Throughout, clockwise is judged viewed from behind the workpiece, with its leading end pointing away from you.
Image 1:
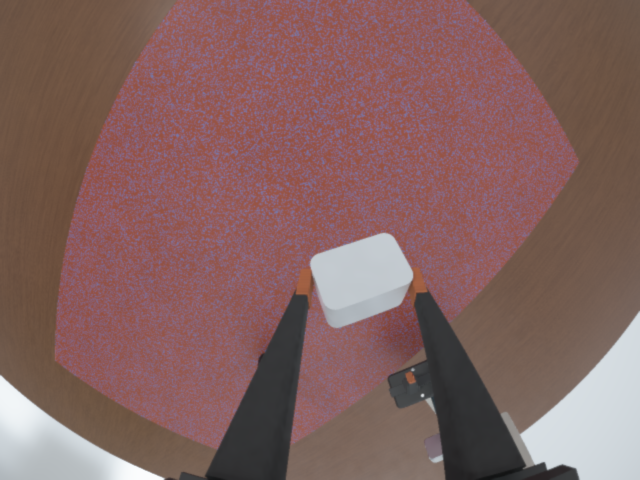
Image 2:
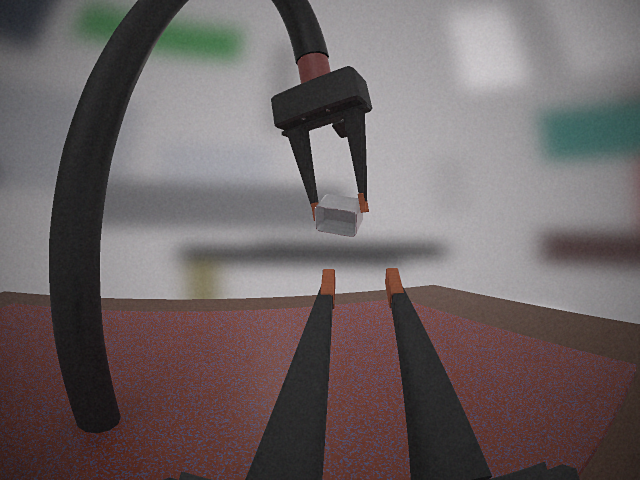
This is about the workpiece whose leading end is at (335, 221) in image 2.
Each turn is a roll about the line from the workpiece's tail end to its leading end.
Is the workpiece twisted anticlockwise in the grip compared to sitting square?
Yes

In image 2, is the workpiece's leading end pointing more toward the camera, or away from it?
Toward
